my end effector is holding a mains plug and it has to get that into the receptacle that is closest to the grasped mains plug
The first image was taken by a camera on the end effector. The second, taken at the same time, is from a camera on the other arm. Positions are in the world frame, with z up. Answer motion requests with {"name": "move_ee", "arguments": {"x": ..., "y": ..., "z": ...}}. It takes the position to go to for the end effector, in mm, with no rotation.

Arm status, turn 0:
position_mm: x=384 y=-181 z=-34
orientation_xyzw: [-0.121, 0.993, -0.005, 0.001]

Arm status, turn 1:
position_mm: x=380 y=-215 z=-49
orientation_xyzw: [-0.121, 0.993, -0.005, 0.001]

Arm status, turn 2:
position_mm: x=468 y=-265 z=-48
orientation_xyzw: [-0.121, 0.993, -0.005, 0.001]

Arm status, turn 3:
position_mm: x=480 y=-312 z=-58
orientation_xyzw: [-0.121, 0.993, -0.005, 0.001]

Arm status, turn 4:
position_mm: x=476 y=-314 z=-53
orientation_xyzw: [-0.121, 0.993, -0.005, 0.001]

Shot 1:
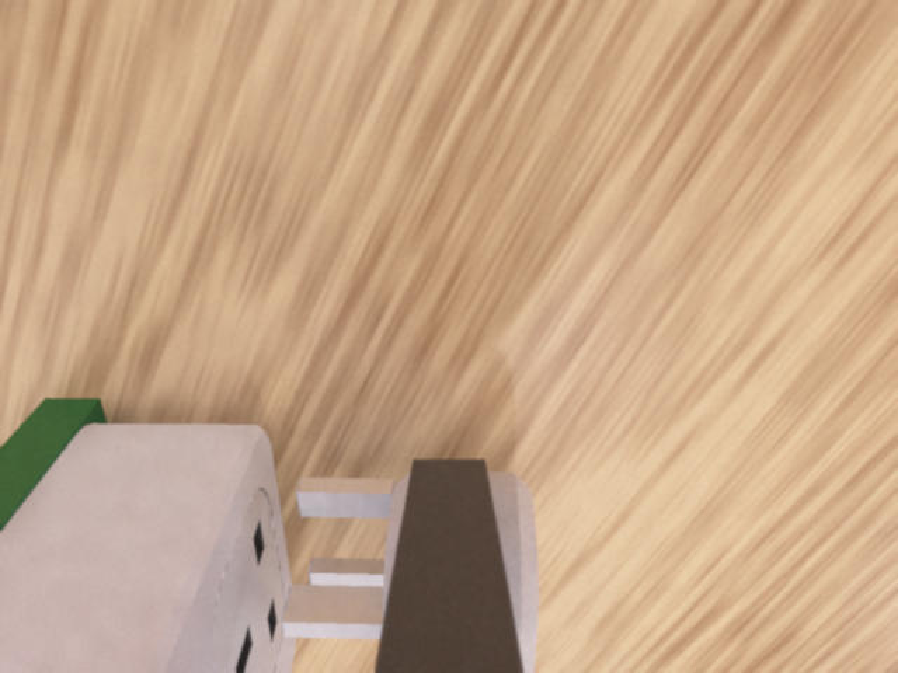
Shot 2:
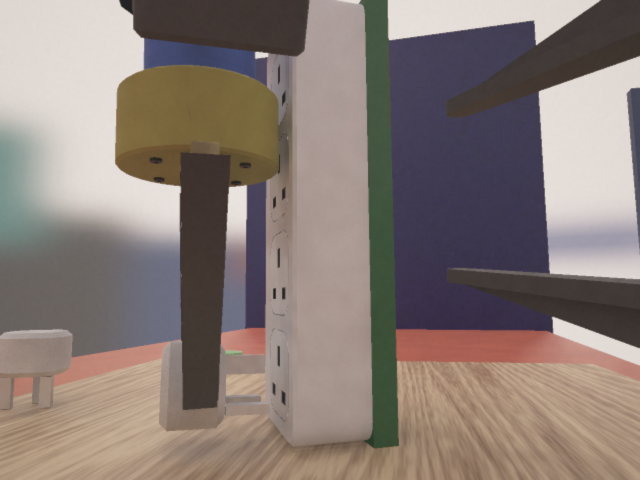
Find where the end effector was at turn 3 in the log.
x=480 y=-312 z=-58
